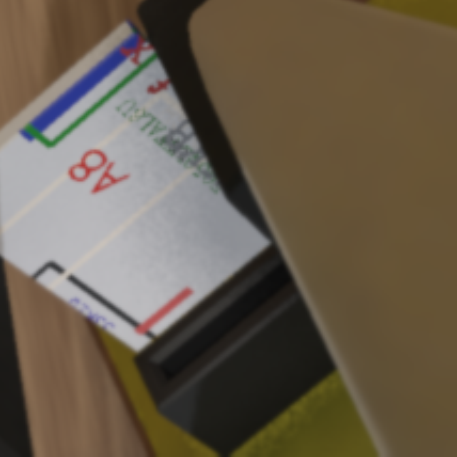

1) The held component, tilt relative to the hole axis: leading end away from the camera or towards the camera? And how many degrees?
0°

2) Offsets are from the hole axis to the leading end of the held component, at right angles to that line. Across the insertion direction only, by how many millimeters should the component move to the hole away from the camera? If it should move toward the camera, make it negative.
+4.7 mm

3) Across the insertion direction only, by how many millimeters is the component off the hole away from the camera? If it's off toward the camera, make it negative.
-4.7 mm

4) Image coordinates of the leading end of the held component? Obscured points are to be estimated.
x=224, y=270

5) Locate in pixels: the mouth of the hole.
x=244, y=299

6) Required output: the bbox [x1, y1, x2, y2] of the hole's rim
[155, 219, 338, 379]

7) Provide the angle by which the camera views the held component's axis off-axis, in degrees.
40

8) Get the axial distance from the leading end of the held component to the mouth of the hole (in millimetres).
10.9

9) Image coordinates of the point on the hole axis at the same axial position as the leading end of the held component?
x=189, y=254

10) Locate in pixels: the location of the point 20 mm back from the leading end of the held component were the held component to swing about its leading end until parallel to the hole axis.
x=109, y=175

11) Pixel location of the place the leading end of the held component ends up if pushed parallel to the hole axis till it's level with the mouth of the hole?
x=280, y=316
